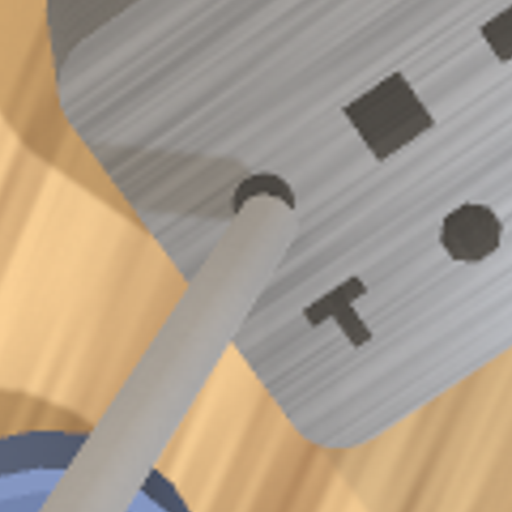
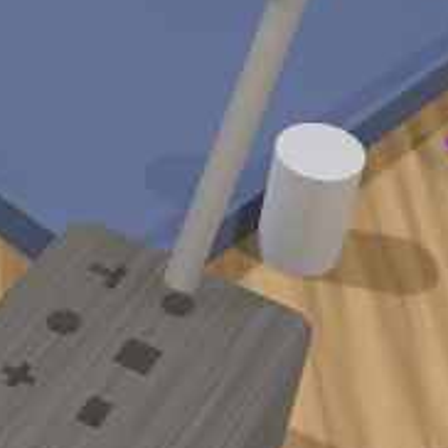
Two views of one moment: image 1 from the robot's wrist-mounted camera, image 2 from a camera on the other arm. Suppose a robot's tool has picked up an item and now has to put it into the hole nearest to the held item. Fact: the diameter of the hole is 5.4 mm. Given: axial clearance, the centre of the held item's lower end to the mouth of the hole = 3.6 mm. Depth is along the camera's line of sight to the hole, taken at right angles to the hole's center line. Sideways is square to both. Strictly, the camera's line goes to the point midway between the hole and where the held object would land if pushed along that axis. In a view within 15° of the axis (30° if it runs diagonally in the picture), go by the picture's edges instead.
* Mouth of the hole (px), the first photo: [263, 203]
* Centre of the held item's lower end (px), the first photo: [269, 220]
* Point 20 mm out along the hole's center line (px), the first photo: [294, 270]
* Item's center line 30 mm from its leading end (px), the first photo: [136, 427]
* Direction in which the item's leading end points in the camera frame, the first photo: [0.42, -0.48, 0.77]
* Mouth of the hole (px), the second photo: [177, 304]
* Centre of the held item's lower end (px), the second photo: [178, 285]
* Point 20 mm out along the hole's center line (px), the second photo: [193, 208]
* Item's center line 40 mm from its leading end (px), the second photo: [273, 37]
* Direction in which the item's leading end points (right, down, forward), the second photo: [-0.33, 0.90, 0.29]
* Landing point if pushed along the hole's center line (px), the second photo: [175, 302]
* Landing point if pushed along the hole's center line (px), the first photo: [263, 209]

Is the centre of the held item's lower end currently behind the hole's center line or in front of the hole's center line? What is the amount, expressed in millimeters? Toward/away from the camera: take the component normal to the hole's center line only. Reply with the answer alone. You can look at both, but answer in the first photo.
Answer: Behind, 0.5 mm

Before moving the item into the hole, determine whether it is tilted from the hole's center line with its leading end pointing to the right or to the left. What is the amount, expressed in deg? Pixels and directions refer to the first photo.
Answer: Right, 31°

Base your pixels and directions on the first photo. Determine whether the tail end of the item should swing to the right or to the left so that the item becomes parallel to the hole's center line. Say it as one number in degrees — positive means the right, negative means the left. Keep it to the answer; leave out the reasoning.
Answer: 31

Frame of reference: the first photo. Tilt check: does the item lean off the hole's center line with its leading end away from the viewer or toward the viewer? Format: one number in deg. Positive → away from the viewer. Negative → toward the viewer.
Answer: -5

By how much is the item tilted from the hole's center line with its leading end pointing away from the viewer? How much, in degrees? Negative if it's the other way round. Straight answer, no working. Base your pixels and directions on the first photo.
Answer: -5
